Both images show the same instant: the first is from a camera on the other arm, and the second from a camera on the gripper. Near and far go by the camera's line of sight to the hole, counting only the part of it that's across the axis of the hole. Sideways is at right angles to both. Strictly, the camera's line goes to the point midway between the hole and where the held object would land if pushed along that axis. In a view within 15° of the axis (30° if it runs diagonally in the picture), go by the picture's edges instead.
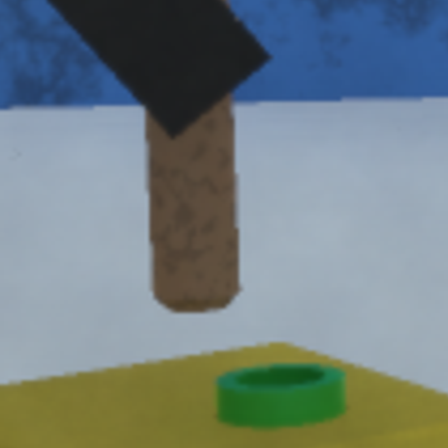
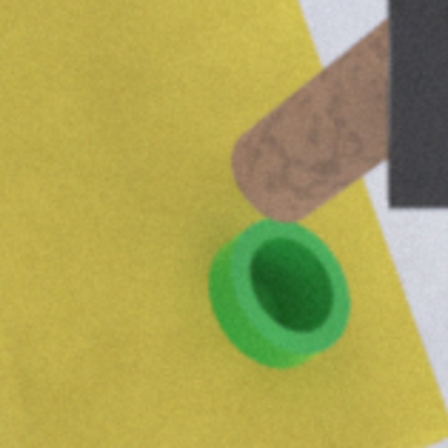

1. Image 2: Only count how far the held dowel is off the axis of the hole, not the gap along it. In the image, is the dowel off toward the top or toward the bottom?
Top
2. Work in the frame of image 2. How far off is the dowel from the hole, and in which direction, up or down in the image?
8.7 mm up
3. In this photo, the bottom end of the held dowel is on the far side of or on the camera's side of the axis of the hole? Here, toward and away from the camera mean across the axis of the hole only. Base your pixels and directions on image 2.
camera's side
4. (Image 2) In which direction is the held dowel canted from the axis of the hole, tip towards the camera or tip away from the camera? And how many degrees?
0°
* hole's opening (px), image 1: (280, 377)
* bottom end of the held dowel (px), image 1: (197, 307)
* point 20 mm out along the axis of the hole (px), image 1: (272, 184)
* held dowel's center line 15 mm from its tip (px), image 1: (191, 163)
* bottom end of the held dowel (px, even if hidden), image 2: (264, 182)
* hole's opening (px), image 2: (292, 284)
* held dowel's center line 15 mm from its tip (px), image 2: (373, 100)
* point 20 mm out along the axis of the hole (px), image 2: (435, 189)
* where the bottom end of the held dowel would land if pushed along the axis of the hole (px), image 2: (220, 216)
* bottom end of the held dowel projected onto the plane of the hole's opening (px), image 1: (200, 373)
